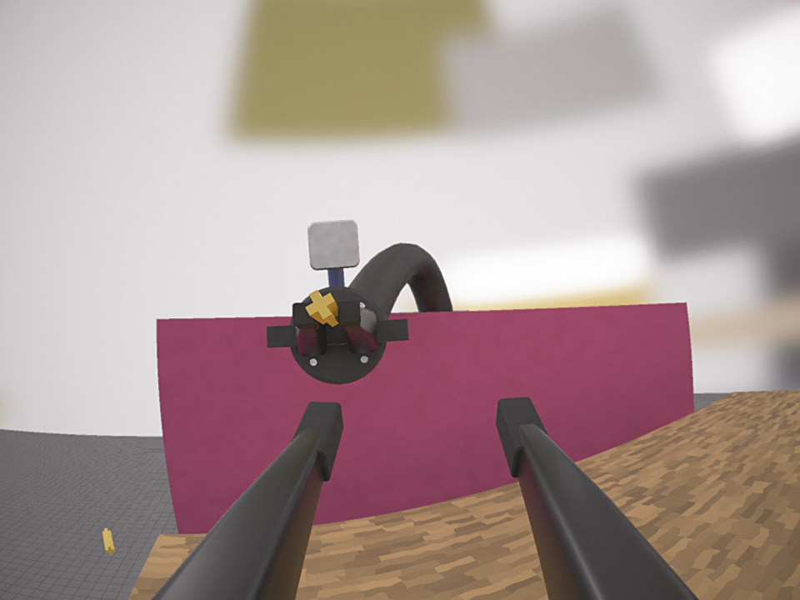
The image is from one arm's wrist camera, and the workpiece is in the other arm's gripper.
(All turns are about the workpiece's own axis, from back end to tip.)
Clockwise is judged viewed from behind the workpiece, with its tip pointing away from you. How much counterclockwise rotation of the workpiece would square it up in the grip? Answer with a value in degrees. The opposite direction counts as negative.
+27
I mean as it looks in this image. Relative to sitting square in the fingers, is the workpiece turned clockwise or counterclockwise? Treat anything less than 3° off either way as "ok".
Counterclockwise
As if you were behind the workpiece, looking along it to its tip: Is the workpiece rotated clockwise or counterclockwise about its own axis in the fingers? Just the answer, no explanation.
Clockwise
